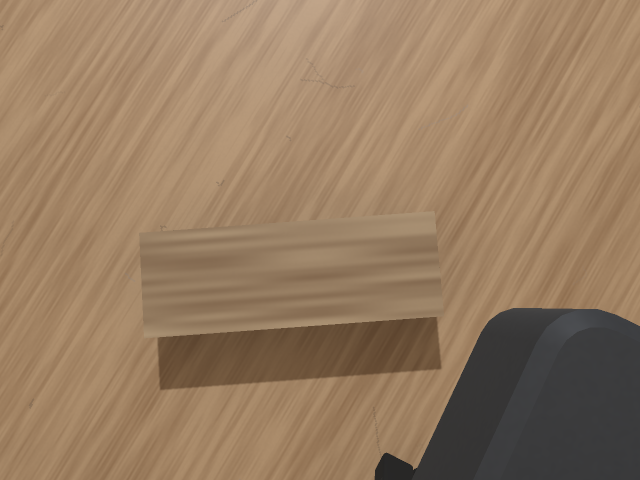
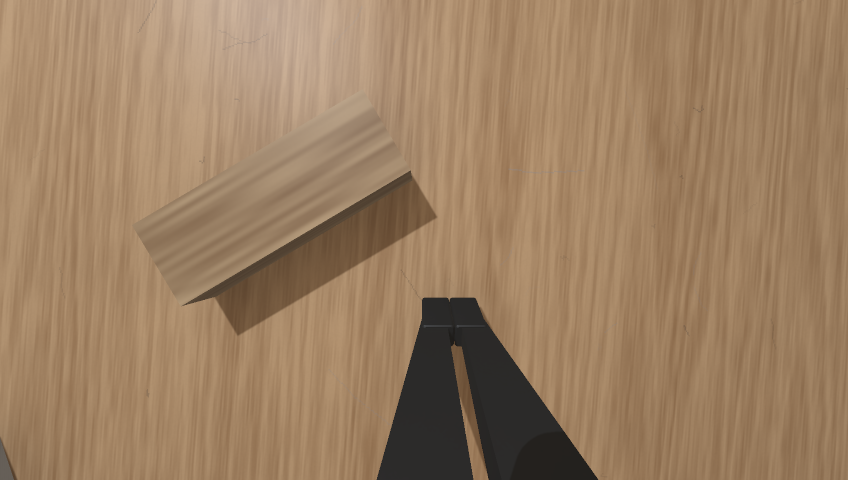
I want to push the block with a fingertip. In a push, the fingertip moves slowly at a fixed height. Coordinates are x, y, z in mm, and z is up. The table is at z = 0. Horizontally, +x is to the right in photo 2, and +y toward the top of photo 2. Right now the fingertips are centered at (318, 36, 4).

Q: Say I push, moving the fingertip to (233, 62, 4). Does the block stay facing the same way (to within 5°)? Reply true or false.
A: false

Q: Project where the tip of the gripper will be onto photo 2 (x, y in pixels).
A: (212, 233)

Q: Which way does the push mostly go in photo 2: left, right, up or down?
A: left

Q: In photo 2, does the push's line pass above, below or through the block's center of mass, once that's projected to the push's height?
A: Below it

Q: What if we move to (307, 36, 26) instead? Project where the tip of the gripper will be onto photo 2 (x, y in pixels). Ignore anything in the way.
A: (420, 322)

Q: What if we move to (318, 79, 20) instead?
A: (453, 178)
